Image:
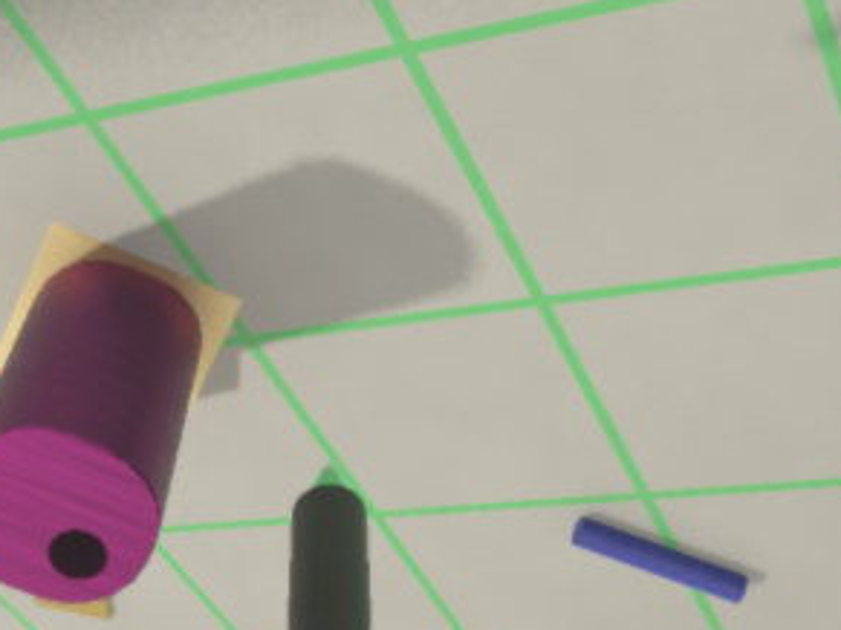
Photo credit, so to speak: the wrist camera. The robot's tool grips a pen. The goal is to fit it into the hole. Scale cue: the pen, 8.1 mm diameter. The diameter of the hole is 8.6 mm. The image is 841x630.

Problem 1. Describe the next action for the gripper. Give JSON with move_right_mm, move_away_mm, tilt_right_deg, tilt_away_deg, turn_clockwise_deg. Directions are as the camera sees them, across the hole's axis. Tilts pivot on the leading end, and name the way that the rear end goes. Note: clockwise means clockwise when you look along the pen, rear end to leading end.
{"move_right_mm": -28.6, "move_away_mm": 42.2, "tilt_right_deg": -2, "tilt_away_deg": 2, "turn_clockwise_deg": 0}
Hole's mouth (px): [77, 554]
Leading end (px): [329, 465]
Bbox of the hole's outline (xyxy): [47, 529, 108, 580]
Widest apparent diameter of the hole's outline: 61 px
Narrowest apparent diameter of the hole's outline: 50 px
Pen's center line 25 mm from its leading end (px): [329, 596]
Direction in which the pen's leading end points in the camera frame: [0.00, -0.39, 0.92]
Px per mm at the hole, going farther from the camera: 5.9
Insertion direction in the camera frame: [0.04, -0.41, 0.91]
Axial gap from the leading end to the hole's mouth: 32.2 mm
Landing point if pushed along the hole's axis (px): [338, 334]
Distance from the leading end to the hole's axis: 51.0 mm
